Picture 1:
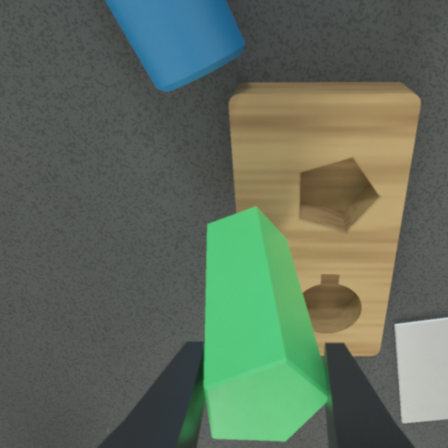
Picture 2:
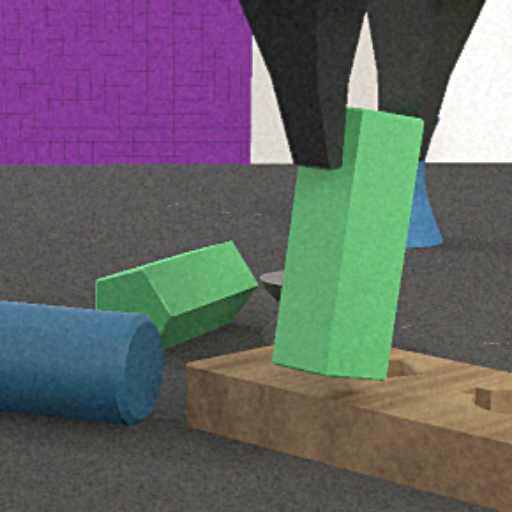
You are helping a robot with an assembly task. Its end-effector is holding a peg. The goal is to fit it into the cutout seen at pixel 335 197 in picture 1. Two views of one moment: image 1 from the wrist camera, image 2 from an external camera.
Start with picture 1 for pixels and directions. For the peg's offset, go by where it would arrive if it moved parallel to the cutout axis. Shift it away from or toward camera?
Toward
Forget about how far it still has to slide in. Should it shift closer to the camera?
Yes
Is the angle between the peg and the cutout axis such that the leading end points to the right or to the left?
Left
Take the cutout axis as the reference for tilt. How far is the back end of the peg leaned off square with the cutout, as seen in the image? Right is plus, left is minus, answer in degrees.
9°
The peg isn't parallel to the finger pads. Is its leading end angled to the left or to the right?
Left
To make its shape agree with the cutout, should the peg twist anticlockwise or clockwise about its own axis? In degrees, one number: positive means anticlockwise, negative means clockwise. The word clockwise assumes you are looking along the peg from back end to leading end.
0
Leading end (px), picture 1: (244, 241)
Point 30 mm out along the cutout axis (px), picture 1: (345, 242)
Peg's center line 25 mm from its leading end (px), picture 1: (249, 284)
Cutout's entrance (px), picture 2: (366, 367)
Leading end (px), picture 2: (330, 371)
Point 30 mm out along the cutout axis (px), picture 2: (370, 263)
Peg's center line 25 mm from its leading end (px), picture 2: (343, 278)
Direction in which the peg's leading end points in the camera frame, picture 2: [-0.15, 0.98, 0.16]
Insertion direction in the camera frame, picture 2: [-0.04, 0.96, 0.28]
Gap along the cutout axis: 7 mm
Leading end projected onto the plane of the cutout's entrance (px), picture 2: (329, 396)
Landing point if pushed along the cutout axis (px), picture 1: (246, 231)
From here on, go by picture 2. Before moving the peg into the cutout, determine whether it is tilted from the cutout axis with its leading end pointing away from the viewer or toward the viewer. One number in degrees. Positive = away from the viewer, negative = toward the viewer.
-7
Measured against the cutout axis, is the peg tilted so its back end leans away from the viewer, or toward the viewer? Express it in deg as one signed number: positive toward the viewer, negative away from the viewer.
-7
